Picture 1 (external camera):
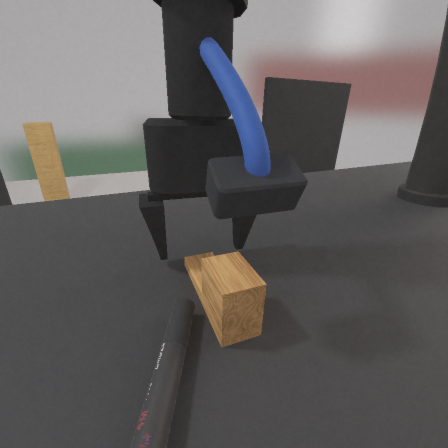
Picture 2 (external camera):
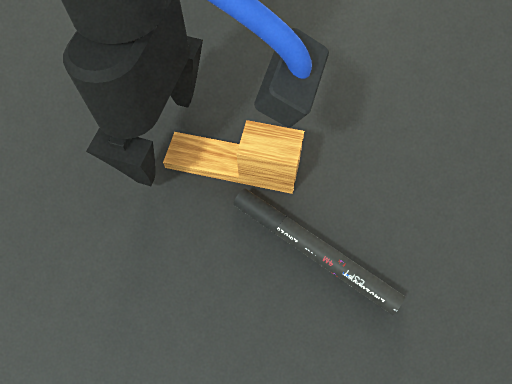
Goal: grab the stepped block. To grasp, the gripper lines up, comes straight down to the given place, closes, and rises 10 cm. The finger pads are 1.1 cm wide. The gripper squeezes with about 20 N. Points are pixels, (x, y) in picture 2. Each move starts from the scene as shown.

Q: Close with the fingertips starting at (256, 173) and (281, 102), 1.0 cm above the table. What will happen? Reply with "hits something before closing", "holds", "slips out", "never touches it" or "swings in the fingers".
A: hits something before closing

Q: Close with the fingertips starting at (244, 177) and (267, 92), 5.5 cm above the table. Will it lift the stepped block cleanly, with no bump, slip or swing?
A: No

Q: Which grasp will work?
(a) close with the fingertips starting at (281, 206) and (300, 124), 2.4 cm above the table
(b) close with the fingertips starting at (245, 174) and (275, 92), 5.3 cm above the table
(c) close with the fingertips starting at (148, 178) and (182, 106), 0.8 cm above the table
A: (a)

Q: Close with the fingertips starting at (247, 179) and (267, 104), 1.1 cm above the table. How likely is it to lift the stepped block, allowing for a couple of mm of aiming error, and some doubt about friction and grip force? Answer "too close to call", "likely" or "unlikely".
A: too close to call

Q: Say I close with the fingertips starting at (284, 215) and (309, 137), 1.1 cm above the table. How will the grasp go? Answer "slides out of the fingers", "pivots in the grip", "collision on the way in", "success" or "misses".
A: collision on the way in
